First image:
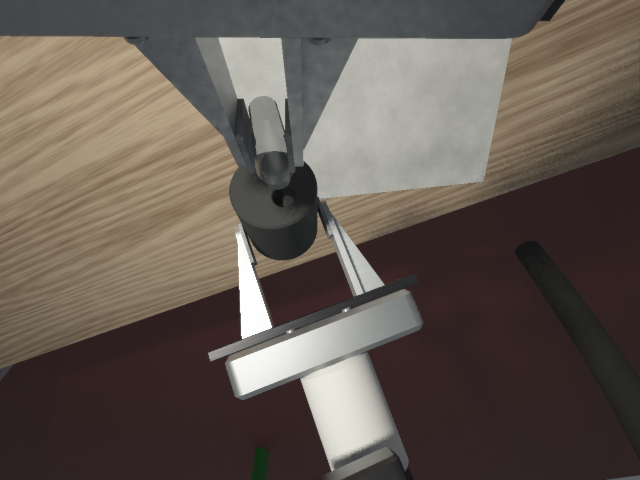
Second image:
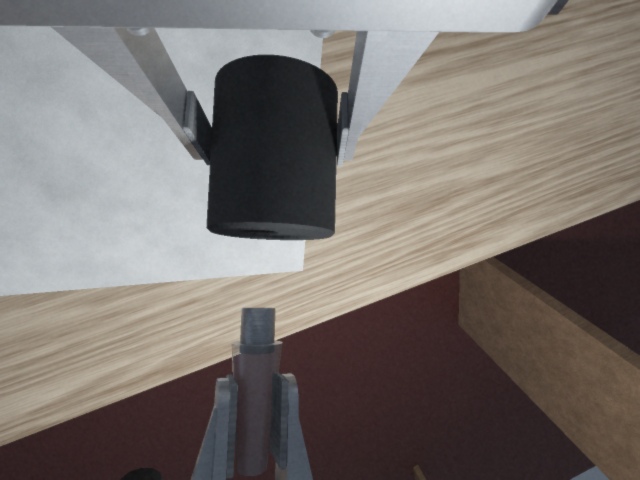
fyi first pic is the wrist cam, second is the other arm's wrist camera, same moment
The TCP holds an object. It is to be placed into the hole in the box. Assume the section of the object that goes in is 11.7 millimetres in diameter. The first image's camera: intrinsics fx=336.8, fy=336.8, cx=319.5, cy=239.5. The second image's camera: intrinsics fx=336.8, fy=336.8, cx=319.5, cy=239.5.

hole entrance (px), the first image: (283, 195)
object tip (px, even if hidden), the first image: (278, 178)
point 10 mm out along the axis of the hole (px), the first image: (281, 186)
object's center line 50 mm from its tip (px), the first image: (263, 110)
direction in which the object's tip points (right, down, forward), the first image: [-0.02, 0.27, 0.96]
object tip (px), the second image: (258, 307)
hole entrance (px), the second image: (259, 232)
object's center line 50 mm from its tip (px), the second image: (252, 465)
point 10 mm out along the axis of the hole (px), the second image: (258, 258)
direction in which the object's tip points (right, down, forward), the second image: [0.01, -0.98, 0.18]
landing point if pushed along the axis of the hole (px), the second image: (262, 230)
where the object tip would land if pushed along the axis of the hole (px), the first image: (283, 204)
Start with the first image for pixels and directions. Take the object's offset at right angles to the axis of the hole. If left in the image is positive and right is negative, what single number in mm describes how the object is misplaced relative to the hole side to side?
+1 mm
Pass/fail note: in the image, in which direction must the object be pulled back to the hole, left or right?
Right
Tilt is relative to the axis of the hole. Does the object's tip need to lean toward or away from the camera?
It needs to lean toward the camera.
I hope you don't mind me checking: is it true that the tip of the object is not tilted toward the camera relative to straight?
Yes
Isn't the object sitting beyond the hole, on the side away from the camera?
No
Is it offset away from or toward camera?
Toward
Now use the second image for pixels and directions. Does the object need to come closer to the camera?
No.
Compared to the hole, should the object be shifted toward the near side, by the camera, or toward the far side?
Toward the far side, 5 mm.
